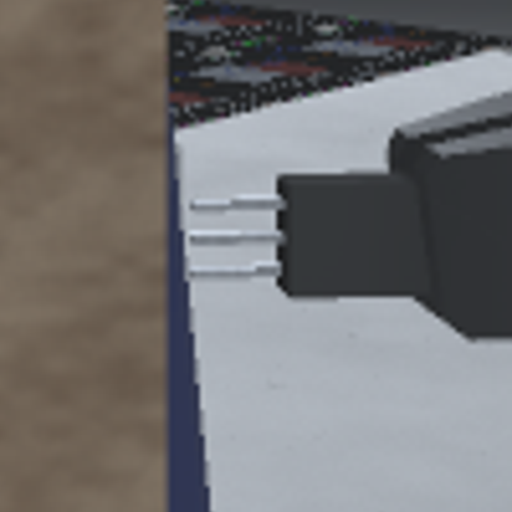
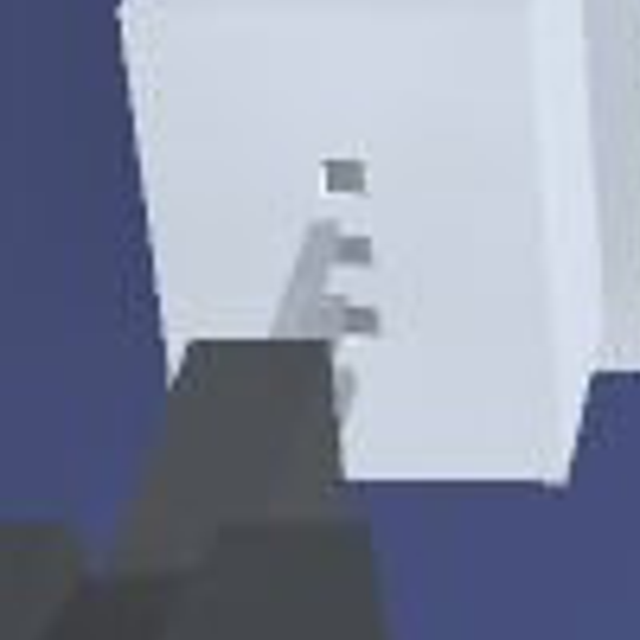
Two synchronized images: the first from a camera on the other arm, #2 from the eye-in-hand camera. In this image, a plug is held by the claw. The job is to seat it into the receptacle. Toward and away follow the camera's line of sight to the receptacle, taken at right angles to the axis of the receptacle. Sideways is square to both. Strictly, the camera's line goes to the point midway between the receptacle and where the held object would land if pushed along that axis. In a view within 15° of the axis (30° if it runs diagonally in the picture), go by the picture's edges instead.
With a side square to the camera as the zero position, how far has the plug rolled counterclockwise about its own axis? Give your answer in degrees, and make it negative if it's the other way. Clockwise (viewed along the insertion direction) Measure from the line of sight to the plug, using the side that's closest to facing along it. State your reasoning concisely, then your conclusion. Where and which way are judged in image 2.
Across its tip, its midline runs from (320, 305) to (348, 305)
Square to the camera, that would run from (321, 301) to (347, 309)
So it's rolled about 21° counterclockwise
Answer: 21
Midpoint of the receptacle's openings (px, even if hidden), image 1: (160, 239)
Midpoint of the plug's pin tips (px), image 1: (191, 239)
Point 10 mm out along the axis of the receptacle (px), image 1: (291, 235)
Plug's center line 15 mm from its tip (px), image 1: (385, 233)
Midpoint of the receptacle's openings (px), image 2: (350, 253)
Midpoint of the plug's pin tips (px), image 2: (334, 305)
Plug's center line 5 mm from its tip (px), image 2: (295, 417)
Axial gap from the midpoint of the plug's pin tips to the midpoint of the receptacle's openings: 2.3 mm
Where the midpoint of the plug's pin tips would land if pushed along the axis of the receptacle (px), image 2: (351, 256)
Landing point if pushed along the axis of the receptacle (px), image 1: (160, 240)
